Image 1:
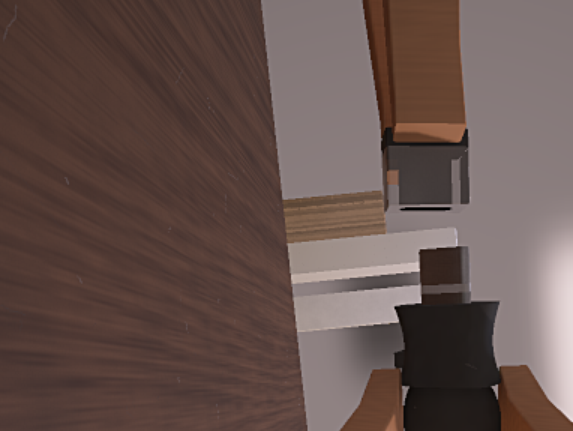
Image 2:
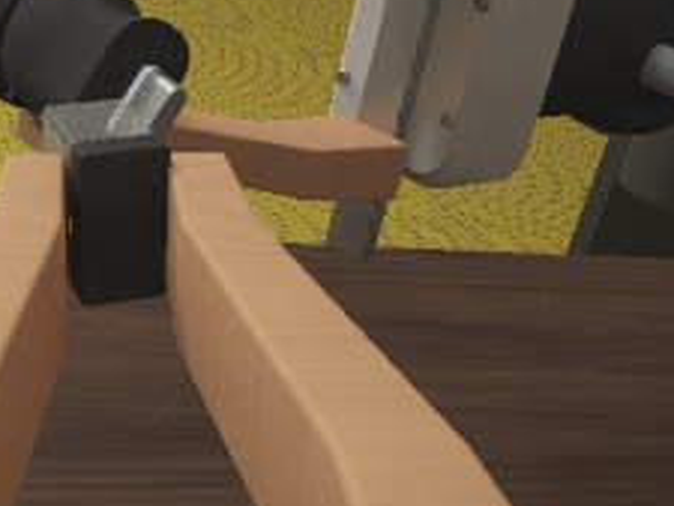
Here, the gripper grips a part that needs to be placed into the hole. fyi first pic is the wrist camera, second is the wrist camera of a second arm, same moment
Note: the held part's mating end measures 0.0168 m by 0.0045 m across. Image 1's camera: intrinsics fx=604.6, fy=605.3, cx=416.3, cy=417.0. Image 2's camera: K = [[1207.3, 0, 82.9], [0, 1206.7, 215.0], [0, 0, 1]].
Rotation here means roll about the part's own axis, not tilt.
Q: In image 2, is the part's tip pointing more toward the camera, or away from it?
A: Toward
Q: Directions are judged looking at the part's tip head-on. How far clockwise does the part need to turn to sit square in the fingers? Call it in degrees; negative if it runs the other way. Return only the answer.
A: -24
